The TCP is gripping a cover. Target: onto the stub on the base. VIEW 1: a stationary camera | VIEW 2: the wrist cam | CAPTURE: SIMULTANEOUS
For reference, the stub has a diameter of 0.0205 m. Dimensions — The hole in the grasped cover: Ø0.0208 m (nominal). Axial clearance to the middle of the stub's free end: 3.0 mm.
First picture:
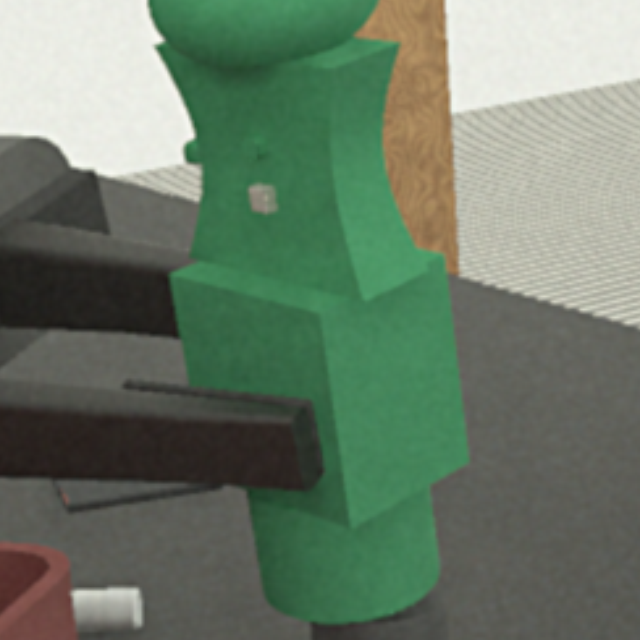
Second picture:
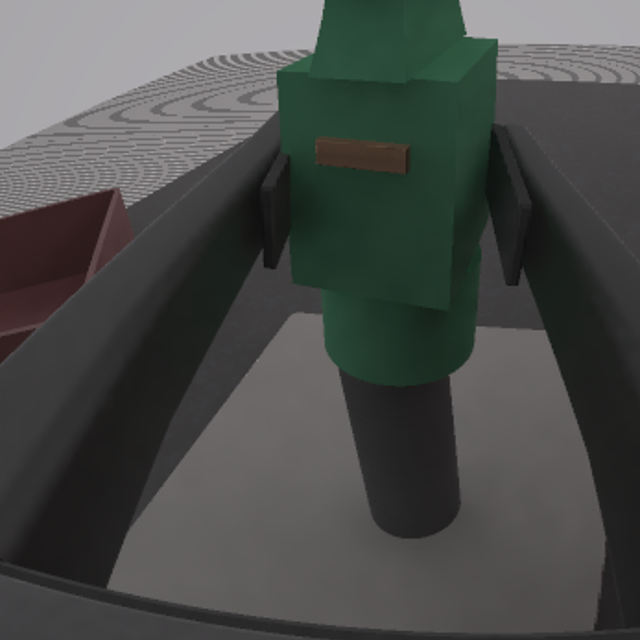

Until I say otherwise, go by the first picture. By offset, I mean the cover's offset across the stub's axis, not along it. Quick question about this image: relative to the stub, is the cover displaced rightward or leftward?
It's displaced leftward.
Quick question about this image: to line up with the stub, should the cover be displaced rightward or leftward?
It should be displaced rightward.
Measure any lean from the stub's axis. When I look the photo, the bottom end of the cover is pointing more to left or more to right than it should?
right
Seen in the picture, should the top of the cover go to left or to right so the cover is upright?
right
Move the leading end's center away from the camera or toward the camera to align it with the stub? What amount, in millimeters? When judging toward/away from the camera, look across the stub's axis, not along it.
Away, 0.3 mm
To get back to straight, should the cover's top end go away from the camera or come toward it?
Away
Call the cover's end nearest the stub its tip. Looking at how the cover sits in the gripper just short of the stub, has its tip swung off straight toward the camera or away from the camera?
Its tip has swung 6° away from the camera.
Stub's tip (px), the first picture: [377, 595]
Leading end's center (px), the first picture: [351, 578]
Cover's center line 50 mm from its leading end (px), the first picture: [305, 266]
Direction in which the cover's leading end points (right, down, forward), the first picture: [0.15, 0.92, 0.37]
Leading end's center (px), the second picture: [399, 339]
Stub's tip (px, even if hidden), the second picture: [389, 343]
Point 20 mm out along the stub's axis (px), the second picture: [374, 248]
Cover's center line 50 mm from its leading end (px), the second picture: [399, 54]
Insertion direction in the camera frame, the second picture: [0.15, 0.89, 0.44]
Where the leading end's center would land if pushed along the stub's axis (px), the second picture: [401, 352]
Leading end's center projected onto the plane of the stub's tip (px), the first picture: [352, 597]
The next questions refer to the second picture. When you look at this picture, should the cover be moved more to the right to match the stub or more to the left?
left
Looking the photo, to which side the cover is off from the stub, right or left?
Right
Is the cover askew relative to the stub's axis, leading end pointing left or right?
Left
